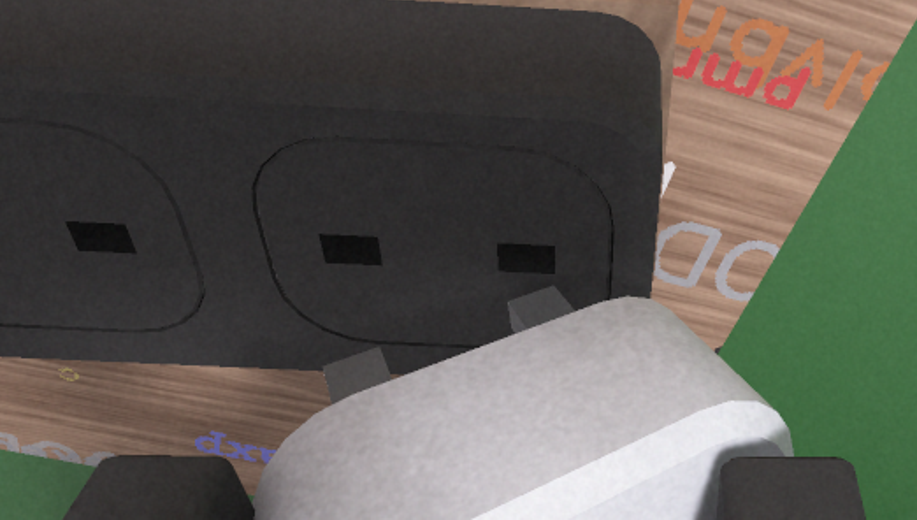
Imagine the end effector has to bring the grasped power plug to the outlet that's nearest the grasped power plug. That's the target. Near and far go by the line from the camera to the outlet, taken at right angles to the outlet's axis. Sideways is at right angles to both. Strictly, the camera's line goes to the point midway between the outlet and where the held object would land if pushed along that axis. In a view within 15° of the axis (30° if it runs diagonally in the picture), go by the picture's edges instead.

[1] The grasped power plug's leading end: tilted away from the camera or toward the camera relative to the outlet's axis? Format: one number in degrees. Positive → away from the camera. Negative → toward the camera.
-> 25
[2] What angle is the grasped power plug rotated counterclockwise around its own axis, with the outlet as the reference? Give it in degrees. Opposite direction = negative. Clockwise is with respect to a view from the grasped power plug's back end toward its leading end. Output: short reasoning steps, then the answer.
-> Across its leading end, its midline runs from (325, 378) to (553, 296)
Matched to the outlet, that would run from (323, 371) to (554, 302)
So it's rolled about 4° counterclockwise
Final answer: 4
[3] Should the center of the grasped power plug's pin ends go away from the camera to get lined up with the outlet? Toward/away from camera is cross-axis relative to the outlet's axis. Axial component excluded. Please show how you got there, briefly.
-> Leading end at (447, 334), outlet at (439, 254)
Gap along the axis ≈ 7.3 mm
Pushed straight in, it lands at (460, 290)
Its miss has a component of 29.6 px away from the camera
Scale that way ≈ 5.5 px/mm
Offset = 29.6 / 5.5 = 5.4 mm
Final answer: No
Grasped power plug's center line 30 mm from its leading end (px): (537, 505)
